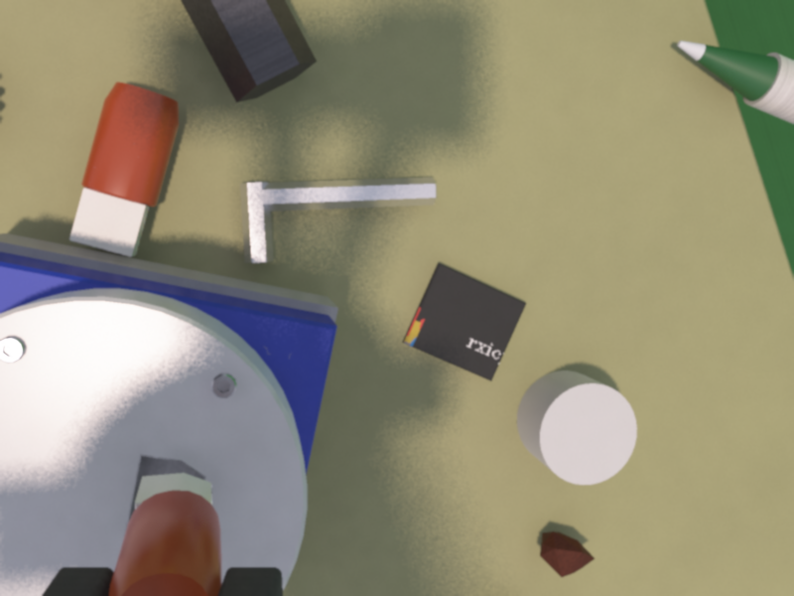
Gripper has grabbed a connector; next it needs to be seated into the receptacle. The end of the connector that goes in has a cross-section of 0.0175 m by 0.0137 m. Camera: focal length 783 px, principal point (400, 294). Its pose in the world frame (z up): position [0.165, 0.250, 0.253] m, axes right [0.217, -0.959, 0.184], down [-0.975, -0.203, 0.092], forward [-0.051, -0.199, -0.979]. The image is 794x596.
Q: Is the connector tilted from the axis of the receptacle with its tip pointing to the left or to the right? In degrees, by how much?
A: Left, 3°
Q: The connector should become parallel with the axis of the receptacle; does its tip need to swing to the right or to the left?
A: Right
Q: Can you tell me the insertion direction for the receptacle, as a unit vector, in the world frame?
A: [0.00, 0.00, -1.00]
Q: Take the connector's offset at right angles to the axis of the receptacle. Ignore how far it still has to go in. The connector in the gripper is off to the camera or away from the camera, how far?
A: To the camera, 1.1 mm.
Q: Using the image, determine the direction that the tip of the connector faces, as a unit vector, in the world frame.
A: [0.00, 0.04, -1.00]
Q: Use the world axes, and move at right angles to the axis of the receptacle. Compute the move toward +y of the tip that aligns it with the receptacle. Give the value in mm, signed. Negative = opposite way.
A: 3.4
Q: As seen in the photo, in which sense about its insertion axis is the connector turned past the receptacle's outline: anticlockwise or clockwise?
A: anticlockwise
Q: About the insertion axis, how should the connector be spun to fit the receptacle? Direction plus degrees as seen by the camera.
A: CW 13°
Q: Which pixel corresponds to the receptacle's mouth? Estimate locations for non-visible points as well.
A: (166, 500)
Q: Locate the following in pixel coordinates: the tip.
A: (178, 513)
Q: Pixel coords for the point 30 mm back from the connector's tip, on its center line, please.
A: (170, 578)
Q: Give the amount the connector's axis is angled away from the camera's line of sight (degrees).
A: 21°
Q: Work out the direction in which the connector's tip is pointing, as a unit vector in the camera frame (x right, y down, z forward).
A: [-0.23, -0.10, 0.97]
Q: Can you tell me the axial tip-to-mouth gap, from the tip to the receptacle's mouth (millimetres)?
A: 9.2 mm
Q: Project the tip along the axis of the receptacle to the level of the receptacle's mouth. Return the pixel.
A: (182, 498)
